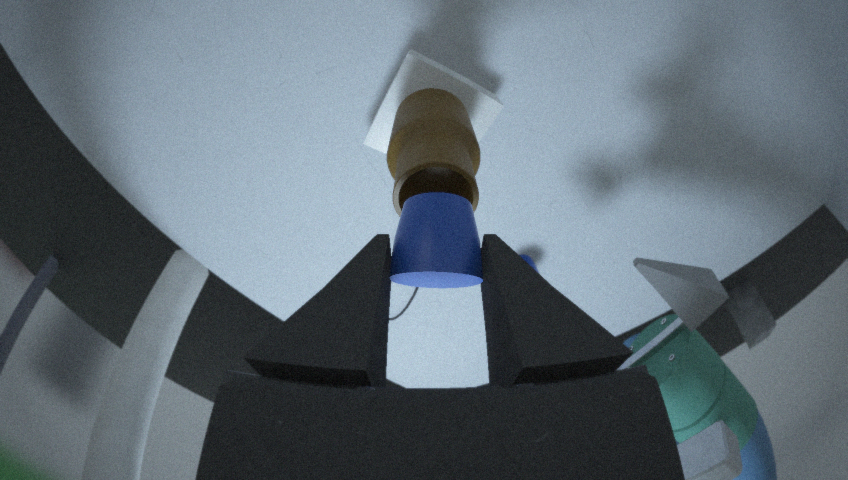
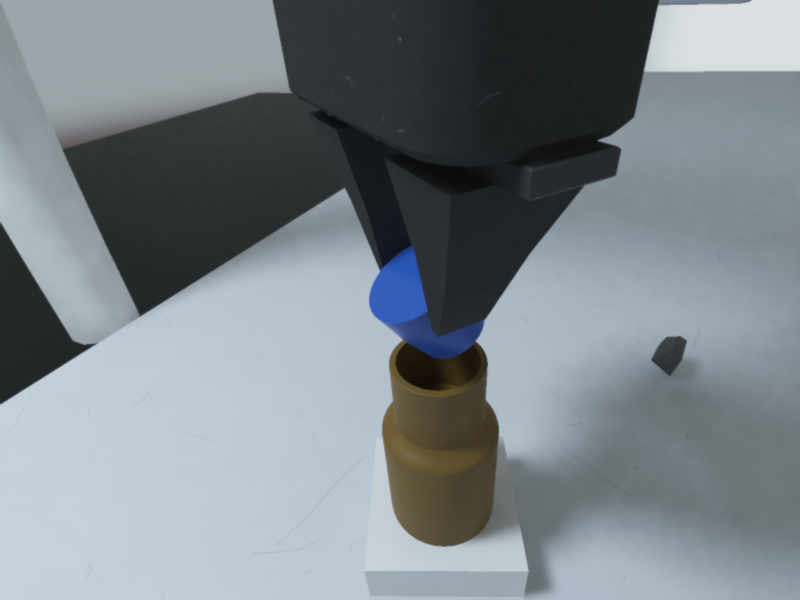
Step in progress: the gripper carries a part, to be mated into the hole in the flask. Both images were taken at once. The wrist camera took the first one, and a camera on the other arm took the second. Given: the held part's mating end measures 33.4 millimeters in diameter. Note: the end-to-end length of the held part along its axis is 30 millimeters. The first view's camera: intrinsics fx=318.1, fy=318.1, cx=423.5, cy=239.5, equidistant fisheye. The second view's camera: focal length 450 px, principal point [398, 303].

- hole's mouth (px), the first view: [435, 199]

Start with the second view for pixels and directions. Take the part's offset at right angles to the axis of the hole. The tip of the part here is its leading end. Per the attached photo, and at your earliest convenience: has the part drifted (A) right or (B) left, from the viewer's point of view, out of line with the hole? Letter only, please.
A
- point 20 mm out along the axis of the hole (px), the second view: [436, 319]
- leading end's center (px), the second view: [451, 327]
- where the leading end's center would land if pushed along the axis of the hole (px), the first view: [436, 188]
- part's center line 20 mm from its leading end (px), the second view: [425, 297]
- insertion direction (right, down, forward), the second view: [0.07, 0.82, 0.57]
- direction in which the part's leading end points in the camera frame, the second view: [0.53, 0.57, 0.63]

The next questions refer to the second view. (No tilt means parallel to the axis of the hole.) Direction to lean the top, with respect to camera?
Away from the camera.

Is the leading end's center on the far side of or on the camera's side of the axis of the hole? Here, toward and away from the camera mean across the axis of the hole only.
far side

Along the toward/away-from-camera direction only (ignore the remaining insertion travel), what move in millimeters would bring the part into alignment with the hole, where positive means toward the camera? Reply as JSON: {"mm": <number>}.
{"mm": 3}
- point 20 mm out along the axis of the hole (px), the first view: [437, 228]
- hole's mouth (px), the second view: [437, 359]
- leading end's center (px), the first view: [437, 207]
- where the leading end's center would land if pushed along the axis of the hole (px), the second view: [451, 354]

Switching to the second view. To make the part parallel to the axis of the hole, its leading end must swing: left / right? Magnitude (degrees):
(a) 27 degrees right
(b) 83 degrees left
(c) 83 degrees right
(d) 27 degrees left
d

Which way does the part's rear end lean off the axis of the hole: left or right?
left
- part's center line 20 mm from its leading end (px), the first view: [436, 255]

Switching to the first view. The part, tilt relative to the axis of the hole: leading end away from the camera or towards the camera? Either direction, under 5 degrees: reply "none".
towards

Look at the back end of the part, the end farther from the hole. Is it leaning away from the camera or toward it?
Away
